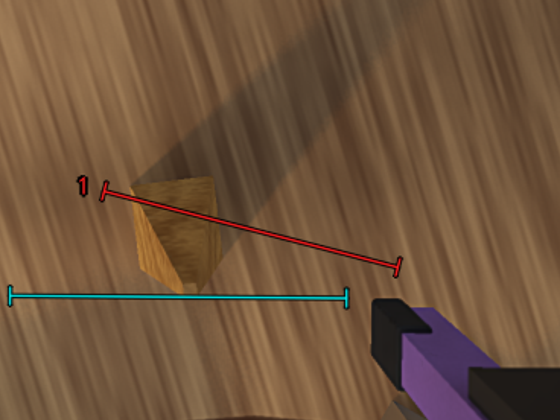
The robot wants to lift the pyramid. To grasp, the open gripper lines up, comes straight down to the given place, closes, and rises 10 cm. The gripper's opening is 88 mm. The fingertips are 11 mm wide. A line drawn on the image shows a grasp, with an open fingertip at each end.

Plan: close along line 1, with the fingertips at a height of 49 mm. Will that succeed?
No.
